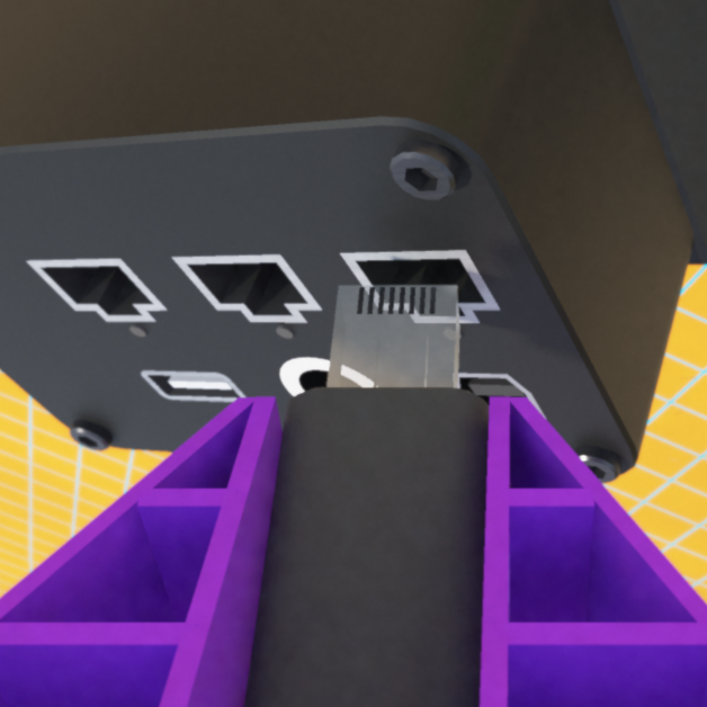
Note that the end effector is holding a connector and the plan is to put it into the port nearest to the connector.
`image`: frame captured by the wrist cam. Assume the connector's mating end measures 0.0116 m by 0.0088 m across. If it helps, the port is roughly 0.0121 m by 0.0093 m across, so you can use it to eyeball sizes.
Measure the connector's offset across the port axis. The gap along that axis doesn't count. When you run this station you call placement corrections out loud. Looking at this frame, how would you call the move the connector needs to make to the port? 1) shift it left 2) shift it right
2
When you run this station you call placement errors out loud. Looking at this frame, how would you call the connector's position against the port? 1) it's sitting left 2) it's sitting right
1
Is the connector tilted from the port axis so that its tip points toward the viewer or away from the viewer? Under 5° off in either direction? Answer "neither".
away
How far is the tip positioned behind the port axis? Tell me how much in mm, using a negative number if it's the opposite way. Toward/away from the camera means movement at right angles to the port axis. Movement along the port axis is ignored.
-0.3
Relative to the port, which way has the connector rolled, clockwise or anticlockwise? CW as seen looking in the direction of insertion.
clockwise
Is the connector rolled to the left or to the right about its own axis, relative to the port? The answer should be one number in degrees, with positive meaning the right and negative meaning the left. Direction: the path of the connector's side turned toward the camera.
20.2
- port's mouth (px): [420, 281]
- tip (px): [400, 306]
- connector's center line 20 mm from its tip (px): [388, 471]
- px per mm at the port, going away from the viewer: 5.4
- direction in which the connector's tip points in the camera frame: [0.00, -0.79, 0.61]
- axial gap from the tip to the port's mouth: 3.8 mm
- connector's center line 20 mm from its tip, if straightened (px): [333, 478]
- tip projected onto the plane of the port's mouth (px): [412, 276]
